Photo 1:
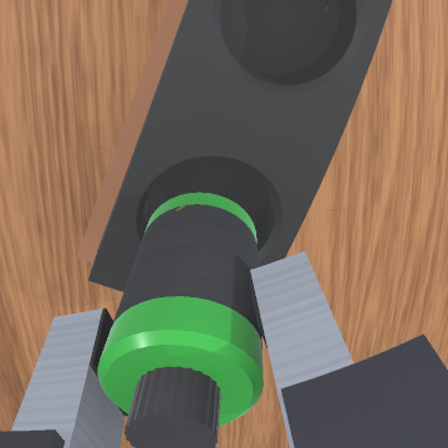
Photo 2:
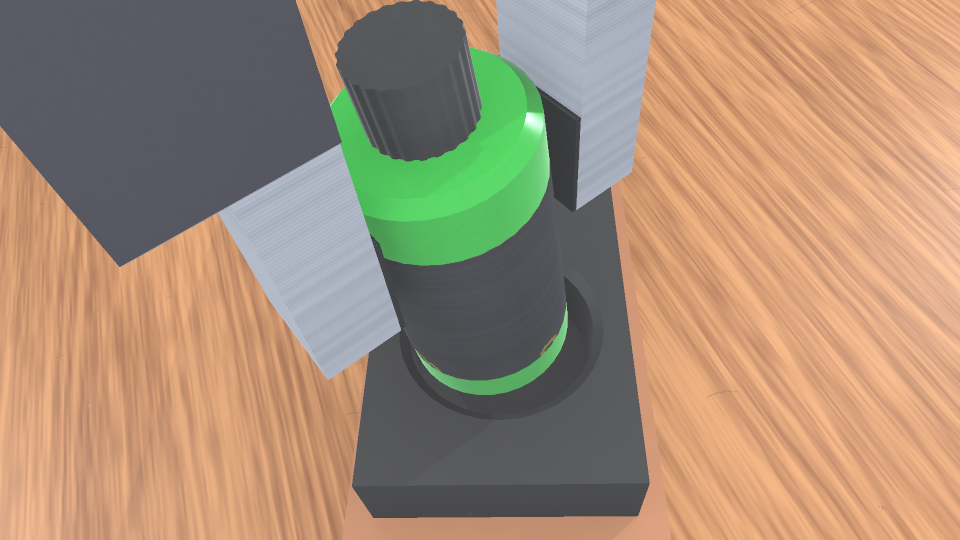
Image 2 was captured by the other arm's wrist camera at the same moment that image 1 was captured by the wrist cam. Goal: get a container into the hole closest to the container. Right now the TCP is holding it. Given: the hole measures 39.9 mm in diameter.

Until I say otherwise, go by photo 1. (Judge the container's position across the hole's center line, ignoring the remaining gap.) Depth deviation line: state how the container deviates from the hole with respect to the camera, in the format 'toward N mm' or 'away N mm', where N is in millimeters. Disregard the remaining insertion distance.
away 2 mm
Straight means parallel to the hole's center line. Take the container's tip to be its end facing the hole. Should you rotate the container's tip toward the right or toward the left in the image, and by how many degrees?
Toward the left, 5.9°
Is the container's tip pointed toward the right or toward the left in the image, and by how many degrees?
Toward the right, 5.9°
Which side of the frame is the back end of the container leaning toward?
Left
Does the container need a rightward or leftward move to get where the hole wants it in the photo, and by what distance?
Rightward, 3 mm
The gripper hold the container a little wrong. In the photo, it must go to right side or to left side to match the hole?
Right side
